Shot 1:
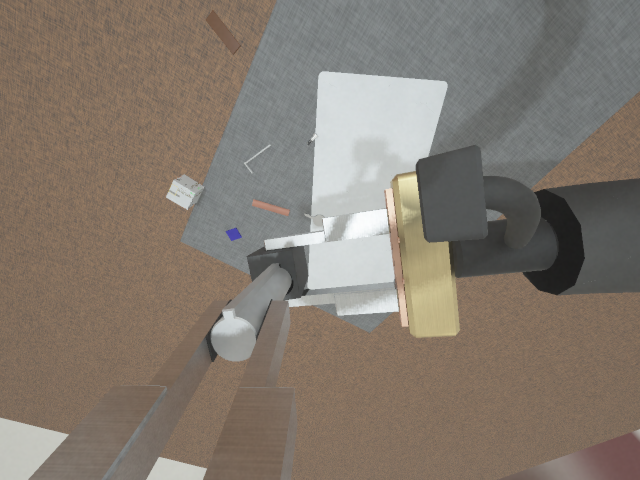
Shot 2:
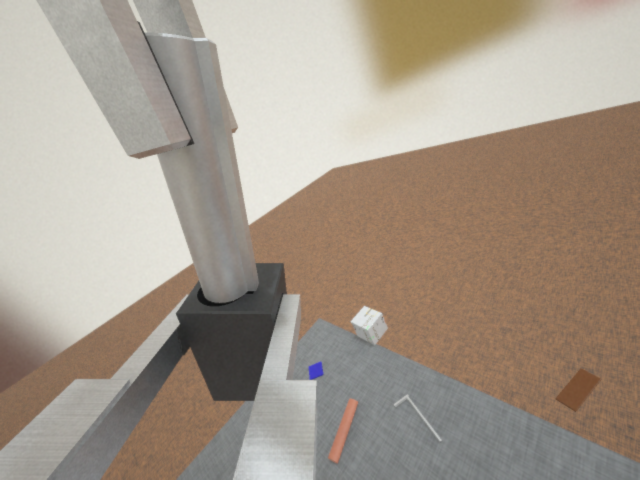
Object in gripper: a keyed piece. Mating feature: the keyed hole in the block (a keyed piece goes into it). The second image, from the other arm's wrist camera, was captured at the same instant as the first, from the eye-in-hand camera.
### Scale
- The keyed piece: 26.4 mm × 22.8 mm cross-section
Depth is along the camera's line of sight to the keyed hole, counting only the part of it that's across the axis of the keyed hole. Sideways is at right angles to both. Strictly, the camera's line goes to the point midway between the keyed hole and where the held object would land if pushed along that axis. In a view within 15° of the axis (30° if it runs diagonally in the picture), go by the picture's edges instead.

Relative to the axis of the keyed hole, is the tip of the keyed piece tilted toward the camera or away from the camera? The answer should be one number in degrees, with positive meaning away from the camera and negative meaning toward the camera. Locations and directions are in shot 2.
0
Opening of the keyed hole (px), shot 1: (279, 282)
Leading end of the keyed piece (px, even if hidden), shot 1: (278, 280)
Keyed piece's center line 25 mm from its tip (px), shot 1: (271, 289)
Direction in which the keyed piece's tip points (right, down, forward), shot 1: [0.04, -0.15, 0.99]
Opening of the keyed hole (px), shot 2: (223, 288)
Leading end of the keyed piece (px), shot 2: (228, 287)
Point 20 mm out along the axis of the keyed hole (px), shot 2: (214, 255)
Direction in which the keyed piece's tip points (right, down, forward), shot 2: [0.01, 0.86, 0.51]
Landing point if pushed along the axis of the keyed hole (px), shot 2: (228, 288)
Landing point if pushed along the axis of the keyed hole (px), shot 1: (278, 280)
